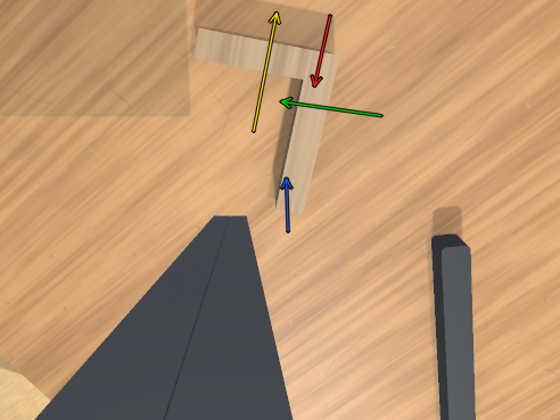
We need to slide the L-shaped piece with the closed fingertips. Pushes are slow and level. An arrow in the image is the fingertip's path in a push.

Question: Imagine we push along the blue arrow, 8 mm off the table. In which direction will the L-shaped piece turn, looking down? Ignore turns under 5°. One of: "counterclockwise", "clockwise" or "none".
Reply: none

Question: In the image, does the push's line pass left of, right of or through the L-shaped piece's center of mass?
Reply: Through it

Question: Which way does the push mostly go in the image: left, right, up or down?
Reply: up

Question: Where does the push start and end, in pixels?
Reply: From [288, 231] to [286, 178]
